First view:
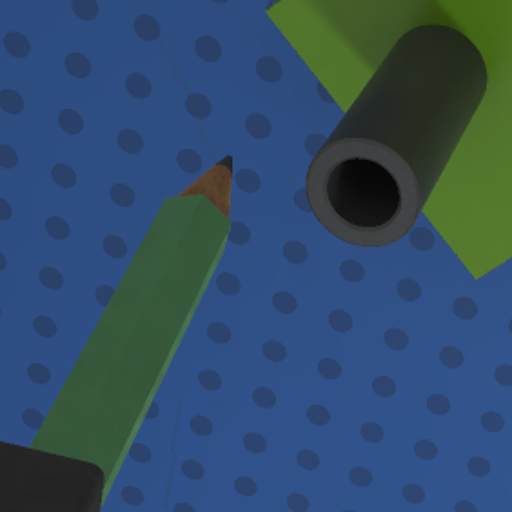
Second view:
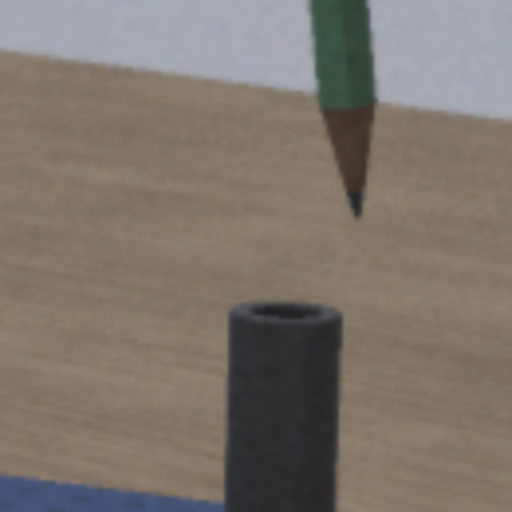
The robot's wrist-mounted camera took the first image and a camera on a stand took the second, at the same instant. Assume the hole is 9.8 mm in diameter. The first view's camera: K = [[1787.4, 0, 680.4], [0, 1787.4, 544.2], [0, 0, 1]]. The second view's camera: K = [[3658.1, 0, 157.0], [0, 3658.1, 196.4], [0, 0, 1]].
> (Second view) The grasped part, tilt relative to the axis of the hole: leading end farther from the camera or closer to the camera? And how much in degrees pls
Farther, 2°
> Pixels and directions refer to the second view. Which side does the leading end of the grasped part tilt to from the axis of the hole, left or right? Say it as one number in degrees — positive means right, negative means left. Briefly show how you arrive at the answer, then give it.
Leading end at [357, 217]
30 mm back along its center line: [339, 5]
If it were straight, that would be at [365, 4]
The difference has a component of 26.1 px left
At about 7.24 px/mm, that's 26.1 / 7.24 = 3.6 mm
Its back end leans asin(3.6 / 30) = 7° that way, so its leading end points right
So: 7
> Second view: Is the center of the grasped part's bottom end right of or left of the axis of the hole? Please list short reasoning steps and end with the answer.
Leading end at [357, 217], hole at [286, 310]
Gap along the axis ≈ 11.1 mm
Pushed straight in, it lands at [355, 295]
Its miss has a component of 68.3 px right
Scale that way ≈ 7.22 px/mm
Offset = 68.3 / 7.22 = 9.5 mm
So: Right
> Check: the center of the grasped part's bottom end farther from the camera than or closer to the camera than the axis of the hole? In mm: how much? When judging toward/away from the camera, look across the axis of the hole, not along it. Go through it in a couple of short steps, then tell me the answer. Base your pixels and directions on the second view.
The second view: leading end at [357, 217], hole at [286, 310]
The first view: leading end at [229, 158], hole at [362, 194]
Let g be the gap along the axis, d the offset away from the second view's camera, and s the offset to the right in the second view
s ≈ 9.5 mm
In the second view it looks 13.3 mm out along the axis: 0.98 g + 0.19 d = 13.3
In the first view it looks -16.1 mm across the axis (right is positive): -0.8 d - 0.6 s = -16.1
Solving: g = 11.1 mm, d = 13.0 mm
So: Farther, 13.0 mm
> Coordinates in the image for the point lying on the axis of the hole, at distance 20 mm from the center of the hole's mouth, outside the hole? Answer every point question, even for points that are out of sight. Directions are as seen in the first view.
[322, 257]
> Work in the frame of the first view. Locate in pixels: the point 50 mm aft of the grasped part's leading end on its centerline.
[110, 391]
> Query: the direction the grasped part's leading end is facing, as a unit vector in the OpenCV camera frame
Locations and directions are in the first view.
[0.06, -0.65, 0.76]
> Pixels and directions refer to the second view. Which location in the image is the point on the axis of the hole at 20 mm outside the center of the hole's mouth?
[290, 166]
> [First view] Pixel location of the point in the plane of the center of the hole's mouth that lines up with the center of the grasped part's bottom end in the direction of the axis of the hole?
[255, 126]
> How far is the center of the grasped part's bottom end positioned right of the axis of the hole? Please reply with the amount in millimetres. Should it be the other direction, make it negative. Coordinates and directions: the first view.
-13.4
